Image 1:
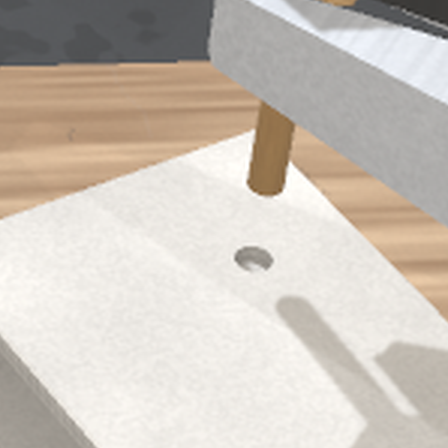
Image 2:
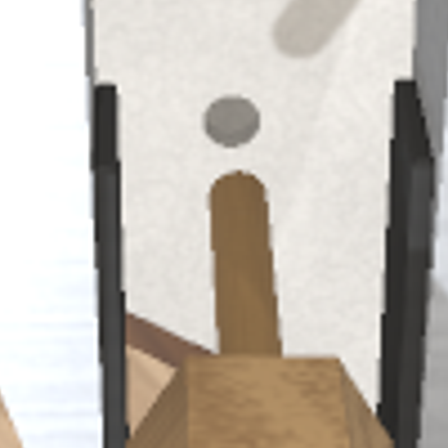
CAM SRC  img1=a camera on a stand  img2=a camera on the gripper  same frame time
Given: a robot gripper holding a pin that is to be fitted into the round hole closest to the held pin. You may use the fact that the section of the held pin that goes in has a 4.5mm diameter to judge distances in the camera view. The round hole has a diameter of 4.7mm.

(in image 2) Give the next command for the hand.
It's lined up and straight, so push it straight in.
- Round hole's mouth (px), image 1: (253, 259)
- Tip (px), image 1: (265, 184)
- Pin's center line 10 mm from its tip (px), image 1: (276, 121)
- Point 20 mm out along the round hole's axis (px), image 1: (274, 135)
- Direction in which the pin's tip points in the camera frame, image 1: [-0.03, 0.78, 0.63]
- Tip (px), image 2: (237, 196)
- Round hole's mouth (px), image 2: (231, 121)
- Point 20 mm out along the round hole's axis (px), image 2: (241, 247)
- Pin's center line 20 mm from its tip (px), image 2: (248, 338)
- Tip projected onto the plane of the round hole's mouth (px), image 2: (231, 122)
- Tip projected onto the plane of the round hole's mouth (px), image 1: (253, 258)
